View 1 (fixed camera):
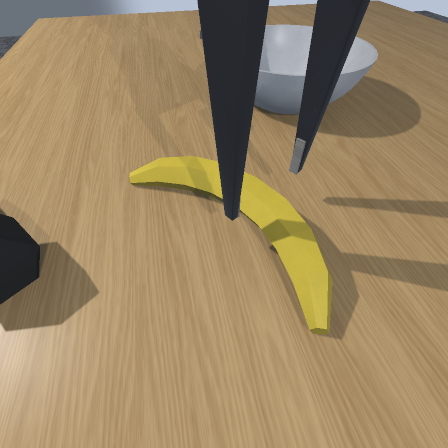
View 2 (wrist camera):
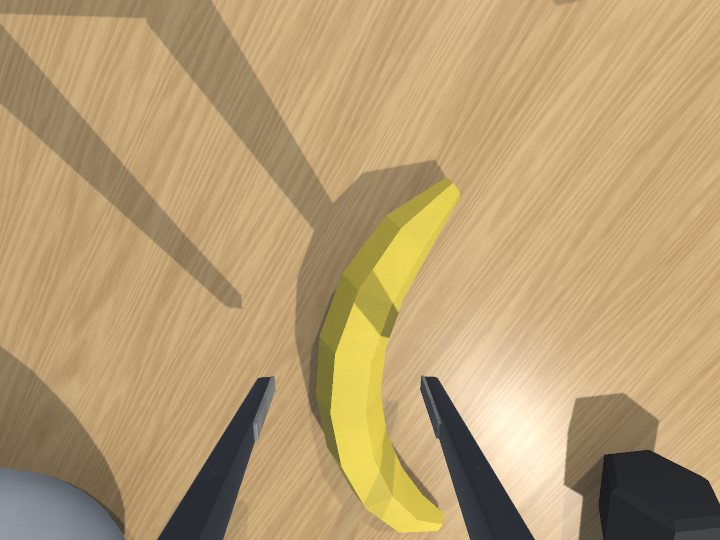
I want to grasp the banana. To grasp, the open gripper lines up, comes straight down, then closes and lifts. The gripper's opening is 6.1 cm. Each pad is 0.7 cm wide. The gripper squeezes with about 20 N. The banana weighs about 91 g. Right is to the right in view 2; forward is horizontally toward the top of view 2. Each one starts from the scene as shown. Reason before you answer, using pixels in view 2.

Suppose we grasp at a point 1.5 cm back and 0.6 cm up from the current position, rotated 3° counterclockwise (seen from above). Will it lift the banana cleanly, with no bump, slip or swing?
Open fingertips: (275, 425) and (421, 418)
Their height above the table: 3.3 cm
Way in: clear.
Between the pads: nothing. They close 0.6 cm short of it.
Answer: No

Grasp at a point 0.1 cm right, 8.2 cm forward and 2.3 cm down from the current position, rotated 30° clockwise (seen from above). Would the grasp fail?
Open fingertips: (282, 138) and (408, 216)
Their height above the table: 0.4 cm
Way in: a finger hits the banana at (411, 228).
Answer: Yes

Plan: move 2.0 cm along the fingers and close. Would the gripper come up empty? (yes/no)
Open fingertips: (284, 357) and (411, 357)
Their height above the table: 0.7 cm
Way in: clear.
The fingers overlap it by 1.9 cm from their tips.
Width at the pads: 3.0 cm
Once gripped, the pads press on it head-on.
Weight: about 91 g
Center of mass: (372, 391), 1.8 cm horizontally from the middle of where it's gripped
The pads can hold that.
Answer: no
